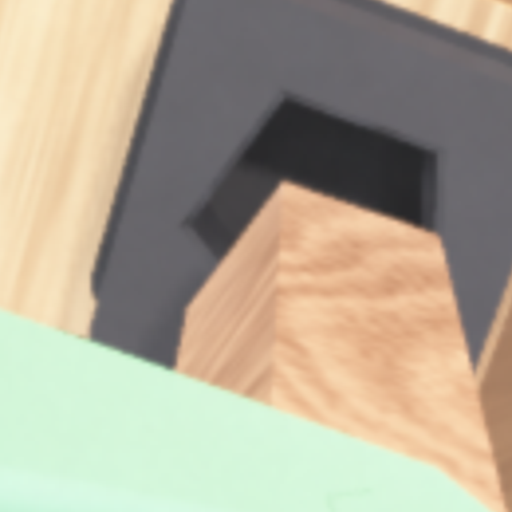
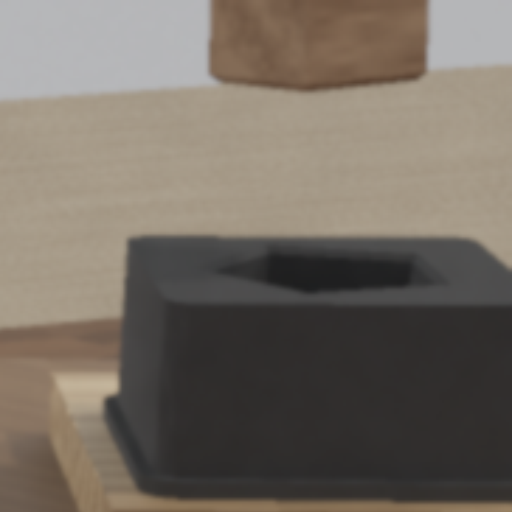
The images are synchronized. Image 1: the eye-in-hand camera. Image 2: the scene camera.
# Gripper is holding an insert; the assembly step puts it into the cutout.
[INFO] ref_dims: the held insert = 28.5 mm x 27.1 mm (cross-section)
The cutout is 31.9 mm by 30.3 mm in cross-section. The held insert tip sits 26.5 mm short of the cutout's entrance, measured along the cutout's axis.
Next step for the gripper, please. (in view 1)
Swing the insert's tail end 3° up in the image, pivoting on its tip. Shift the insert 1.0 mm right and 2.6 mm up in the image. Then push it straight in.
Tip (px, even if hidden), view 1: [327, 307]
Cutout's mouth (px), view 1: [327, 230]
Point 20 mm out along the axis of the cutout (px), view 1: [332, 269]
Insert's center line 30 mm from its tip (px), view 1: [330, 405]
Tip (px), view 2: [321, 77]
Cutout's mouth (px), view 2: [326, 268]
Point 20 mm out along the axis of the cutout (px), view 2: [338, 124]
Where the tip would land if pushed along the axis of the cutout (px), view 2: [306, 268]
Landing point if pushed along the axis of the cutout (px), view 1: [320, 250]
